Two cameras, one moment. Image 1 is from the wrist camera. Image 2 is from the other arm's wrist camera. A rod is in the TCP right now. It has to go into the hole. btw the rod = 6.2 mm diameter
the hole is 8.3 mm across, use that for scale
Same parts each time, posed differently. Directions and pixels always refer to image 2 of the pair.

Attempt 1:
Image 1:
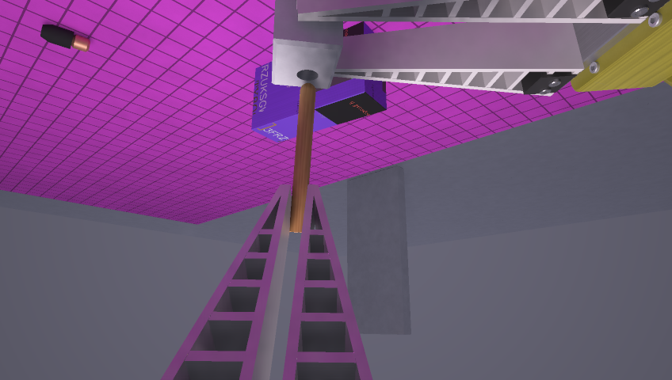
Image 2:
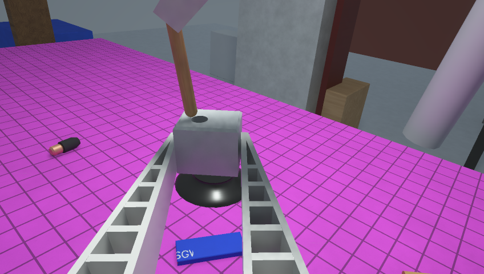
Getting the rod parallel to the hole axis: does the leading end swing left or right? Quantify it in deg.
Left, 7.1°
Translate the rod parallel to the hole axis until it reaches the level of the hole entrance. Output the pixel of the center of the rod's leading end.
(192, 119)
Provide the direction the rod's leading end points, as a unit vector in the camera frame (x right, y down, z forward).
[0.12, 0.90, 0.43]
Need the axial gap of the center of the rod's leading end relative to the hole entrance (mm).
1.6 mm

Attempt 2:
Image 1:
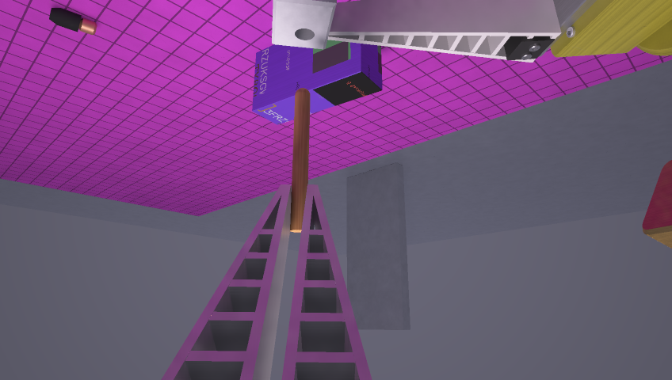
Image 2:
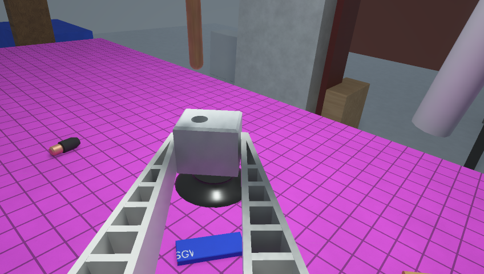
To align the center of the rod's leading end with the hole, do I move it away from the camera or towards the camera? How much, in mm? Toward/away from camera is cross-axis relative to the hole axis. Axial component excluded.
0.0 mm
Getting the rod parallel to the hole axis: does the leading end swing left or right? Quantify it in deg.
0.0°
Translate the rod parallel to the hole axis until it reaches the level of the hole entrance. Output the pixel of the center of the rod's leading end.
(199, 119)
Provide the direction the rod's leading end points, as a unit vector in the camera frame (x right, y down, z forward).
[-0.01, 0.88, 0.47]
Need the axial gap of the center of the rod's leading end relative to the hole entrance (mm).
25.1 mm

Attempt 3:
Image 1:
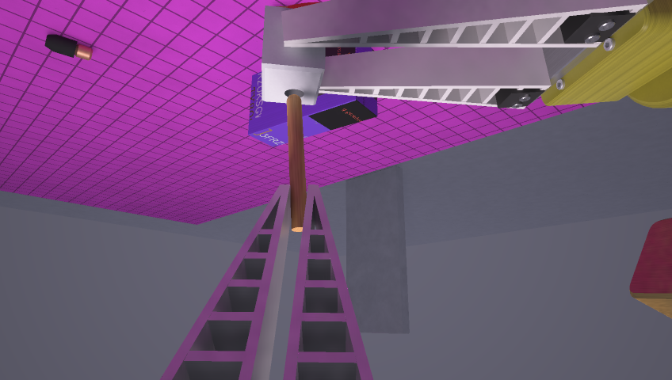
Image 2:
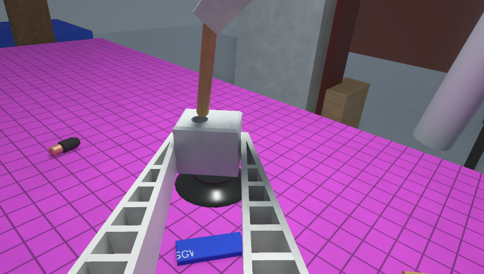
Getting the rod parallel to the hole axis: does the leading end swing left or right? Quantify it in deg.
Right, 6.9°
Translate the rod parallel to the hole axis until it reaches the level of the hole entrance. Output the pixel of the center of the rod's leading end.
(202, 119)
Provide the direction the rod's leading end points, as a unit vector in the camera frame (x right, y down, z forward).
[-0.15, 0.84, 0.53]
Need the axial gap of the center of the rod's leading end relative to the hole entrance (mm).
1.6 mm

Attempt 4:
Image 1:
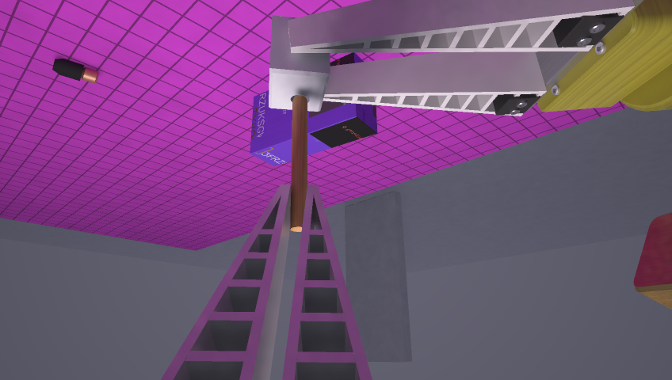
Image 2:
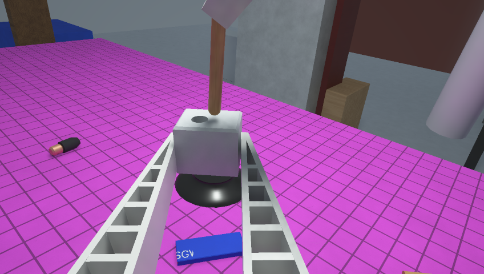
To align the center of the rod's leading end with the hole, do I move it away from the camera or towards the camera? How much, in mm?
Away, 0.9 mm
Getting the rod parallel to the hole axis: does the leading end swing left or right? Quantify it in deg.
Right, 4.1°
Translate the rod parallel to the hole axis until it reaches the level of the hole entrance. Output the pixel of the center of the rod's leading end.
(214, 119)
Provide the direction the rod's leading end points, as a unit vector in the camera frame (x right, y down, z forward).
[-0.09, 0.87, 0.48]
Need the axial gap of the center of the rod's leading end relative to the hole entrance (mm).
2.5 mm
